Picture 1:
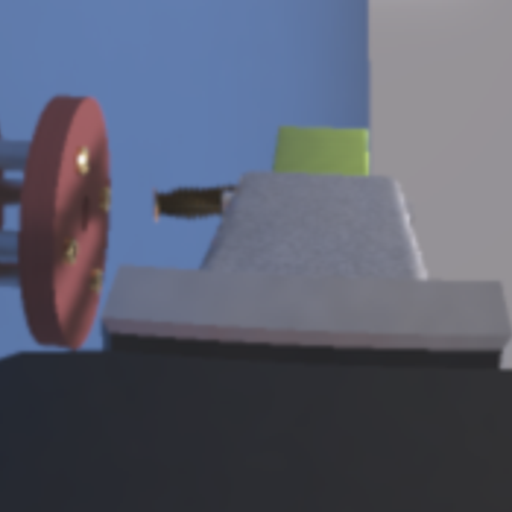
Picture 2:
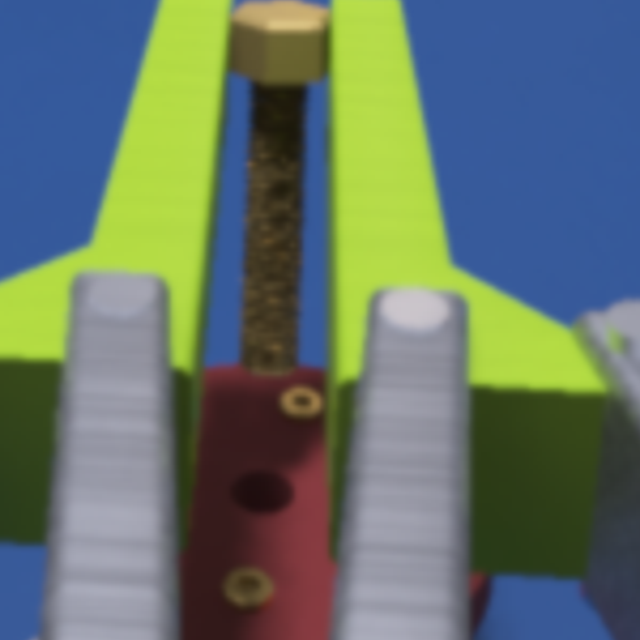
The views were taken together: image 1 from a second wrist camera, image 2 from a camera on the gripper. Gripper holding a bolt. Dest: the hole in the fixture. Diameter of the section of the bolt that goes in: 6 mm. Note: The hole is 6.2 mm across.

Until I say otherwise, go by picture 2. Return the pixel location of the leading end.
(268, 364)
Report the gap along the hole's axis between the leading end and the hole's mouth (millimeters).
11 mm
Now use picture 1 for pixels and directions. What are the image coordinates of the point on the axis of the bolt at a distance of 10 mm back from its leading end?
(213, 201)
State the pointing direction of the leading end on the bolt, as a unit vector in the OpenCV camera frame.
[-0.99, 0.03, -0.16]
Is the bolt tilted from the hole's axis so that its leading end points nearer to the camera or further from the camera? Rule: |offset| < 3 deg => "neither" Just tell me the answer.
nearer
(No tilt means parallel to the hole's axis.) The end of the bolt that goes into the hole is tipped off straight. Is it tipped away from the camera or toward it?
toward
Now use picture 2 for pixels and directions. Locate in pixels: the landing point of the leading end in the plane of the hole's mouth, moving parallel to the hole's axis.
(264, 457)
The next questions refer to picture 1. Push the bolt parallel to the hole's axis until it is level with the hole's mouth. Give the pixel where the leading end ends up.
(91, 200)
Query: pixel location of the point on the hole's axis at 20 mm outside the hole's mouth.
(206, 222)
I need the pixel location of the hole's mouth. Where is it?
(85, 214)
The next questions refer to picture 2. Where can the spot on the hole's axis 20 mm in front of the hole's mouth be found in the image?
(271, 310)
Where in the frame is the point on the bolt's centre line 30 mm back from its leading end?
(280, 57)
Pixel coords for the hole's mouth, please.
(262, 492)
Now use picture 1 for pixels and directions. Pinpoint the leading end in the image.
(154, 204)
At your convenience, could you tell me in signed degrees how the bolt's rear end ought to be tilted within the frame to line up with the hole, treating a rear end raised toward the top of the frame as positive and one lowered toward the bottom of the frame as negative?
-6°
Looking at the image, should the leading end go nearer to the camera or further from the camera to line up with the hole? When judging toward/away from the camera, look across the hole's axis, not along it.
nearer
